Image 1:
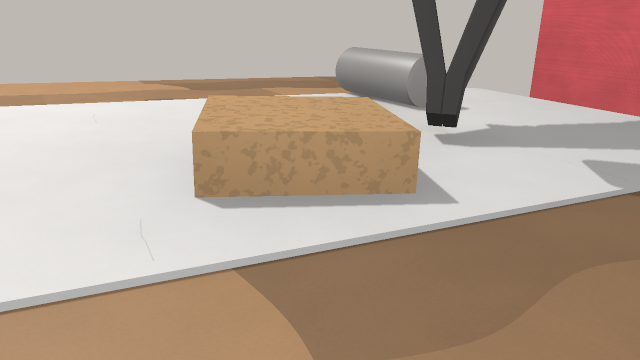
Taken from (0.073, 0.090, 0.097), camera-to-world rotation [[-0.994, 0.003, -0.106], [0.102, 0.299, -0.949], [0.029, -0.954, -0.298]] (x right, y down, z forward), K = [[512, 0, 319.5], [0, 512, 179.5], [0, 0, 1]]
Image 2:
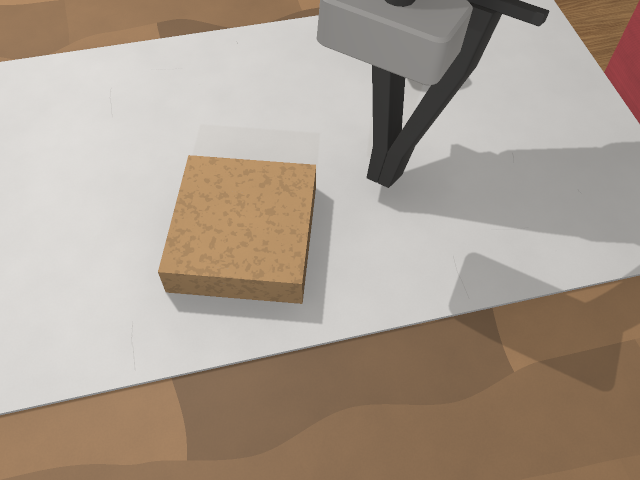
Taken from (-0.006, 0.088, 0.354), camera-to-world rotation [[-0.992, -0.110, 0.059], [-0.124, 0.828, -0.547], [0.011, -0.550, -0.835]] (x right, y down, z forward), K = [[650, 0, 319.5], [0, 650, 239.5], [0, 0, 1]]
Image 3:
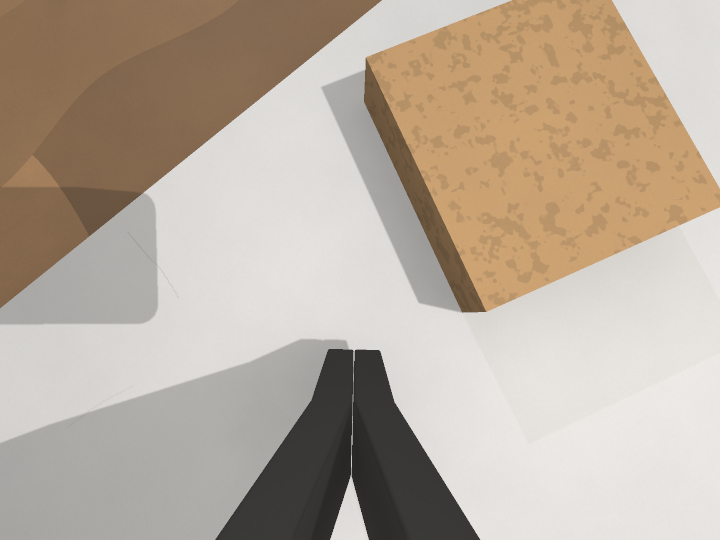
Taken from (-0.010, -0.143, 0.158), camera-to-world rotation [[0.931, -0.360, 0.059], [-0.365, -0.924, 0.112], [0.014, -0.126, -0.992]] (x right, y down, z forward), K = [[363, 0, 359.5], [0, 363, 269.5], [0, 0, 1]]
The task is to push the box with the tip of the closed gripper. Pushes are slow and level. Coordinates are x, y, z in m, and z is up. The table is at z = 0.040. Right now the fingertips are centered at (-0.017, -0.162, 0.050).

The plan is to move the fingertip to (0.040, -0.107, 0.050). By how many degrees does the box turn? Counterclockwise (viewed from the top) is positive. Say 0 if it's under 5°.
-21

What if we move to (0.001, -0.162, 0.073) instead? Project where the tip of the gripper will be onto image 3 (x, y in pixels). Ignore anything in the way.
(424, 374)
